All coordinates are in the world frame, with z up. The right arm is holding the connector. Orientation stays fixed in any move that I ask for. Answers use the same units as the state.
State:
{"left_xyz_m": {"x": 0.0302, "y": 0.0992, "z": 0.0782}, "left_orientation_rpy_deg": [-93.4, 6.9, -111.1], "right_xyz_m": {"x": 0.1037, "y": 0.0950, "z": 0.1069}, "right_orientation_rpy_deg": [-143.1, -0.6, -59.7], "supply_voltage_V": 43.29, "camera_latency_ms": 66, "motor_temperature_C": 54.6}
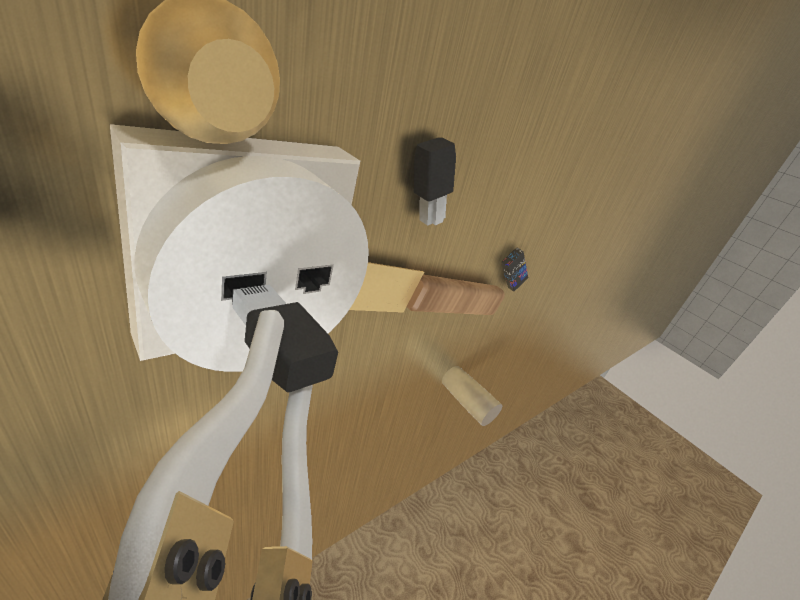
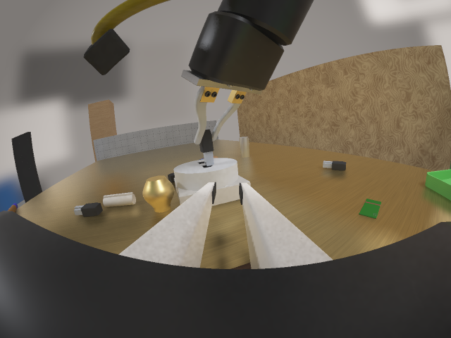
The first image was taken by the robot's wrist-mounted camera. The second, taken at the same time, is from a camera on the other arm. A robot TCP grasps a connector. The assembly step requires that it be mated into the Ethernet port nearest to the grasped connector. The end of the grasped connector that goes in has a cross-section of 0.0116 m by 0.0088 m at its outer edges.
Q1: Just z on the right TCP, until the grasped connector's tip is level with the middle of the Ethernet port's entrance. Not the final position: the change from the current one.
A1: {"x": 0.0000, "y": 0.0000, "z": -0.0005}
